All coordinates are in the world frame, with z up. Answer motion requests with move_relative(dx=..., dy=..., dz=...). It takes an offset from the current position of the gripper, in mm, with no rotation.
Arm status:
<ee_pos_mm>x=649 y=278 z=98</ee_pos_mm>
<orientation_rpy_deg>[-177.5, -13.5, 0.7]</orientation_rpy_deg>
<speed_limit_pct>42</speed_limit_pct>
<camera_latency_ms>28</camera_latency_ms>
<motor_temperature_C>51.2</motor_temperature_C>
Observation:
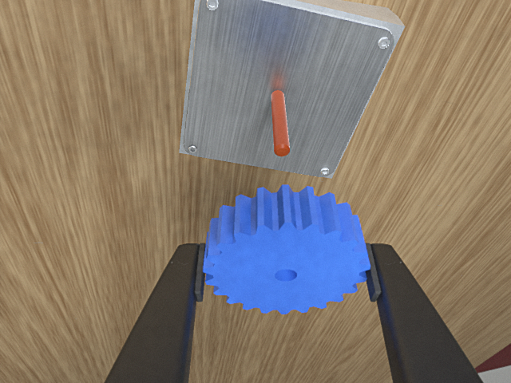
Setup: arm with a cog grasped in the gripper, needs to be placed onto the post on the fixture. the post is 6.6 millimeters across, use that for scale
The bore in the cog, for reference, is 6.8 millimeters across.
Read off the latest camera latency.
28 ms
